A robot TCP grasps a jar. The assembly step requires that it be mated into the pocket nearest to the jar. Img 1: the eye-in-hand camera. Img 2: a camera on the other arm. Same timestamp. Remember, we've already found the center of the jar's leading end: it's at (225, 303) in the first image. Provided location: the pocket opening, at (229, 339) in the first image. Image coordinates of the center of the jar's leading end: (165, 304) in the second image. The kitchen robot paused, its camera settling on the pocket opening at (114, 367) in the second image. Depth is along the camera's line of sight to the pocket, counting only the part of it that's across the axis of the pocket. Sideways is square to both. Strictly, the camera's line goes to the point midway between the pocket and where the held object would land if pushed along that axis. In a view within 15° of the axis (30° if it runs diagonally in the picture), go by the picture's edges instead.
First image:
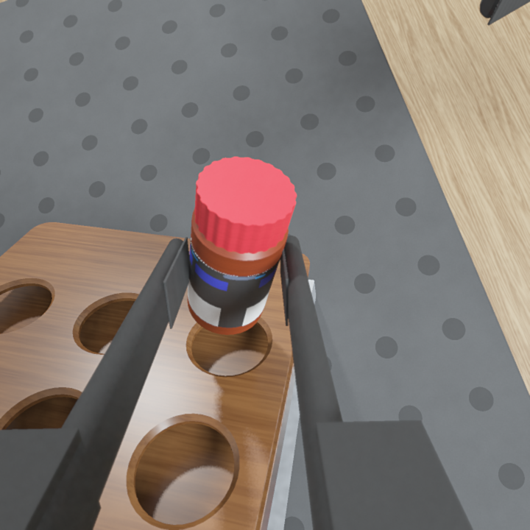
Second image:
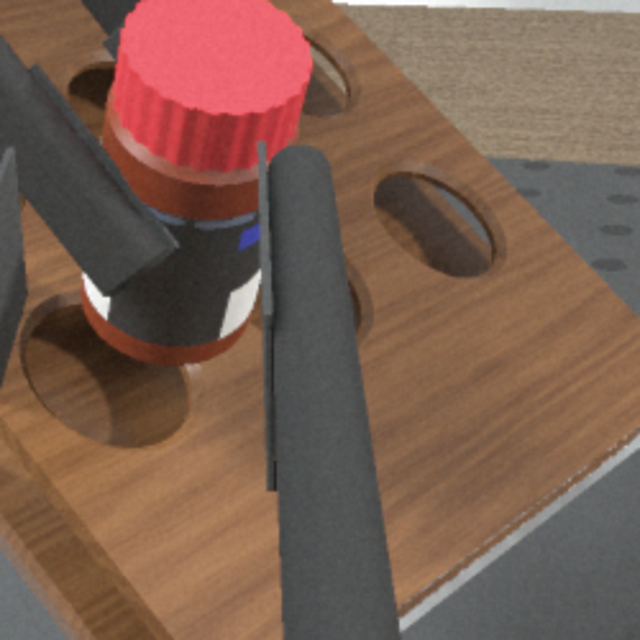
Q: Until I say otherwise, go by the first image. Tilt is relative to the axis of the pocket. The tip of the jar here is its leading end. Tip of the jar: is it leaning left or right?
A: Left.
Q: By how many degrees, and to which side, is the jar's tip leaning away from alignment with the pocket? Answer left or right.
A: 9 degrees, left
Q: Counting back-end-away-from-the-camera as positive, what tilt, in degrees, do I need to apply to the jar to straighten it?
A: 13 degrees
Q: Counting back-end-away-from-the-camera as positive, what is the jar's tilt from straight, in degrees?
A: -13 degrees
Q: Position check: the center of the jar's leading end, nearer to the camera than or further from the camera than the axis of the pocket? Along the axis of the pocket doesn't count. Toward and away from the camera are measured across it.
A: Further
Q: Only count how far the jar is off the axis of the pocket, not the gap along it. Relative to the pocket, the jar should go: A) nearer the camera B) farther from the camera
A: A
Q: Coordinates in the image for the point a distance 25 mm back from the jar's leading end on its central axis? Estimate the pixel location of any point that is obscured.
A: (232, 266)
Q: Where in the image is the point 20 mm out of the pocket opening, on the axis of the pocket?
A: (225, 308)
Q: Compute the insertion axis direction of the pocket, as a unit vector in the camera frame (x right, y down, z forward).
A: [0.02, 0.76, 0.65]
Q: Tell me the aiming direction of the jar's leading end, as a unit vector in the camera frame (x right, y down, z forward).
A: [-0.18, 0.61, 0.77]
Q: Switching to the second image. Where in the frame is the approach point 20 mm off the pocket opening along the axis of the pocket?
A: (155, 302)
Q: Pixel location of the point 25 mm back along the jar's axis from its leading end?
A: (184, 211)
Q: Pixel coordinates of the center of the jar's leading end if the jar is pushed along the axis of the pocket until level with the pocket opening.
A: (121, 373)
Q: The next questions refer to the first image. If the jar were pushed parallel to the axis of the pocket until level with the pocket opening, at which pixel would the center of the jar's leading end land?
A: (229, 336)
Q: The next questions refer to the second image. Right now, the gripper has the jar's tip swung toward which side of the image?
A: Right
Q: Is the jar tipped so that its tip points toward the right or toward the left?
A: Its tip points toward the right.
